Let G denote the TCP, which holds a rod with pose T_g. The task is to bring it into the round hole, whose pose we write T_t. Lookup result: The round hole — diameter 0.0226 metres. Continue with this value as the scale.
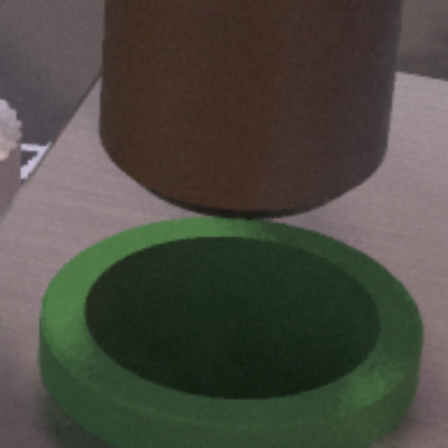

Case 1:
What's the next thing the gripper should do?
It's lined up and straight, so push it straight in.
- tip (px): [241, 157]
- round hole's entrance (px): [232, 315]
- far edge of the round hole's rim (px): [238, 236]
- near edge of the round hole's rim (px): [225, 398]
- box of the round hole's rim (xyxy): [84, 236, 379, 399]
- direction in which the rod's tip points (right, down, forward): [-0.02, 0.73, 0.69]
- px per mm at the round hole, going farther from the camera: 7.2
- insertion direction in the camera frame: [-0.02, 0.73, 0.68]
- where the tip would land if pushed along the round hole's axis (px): [228, 316]
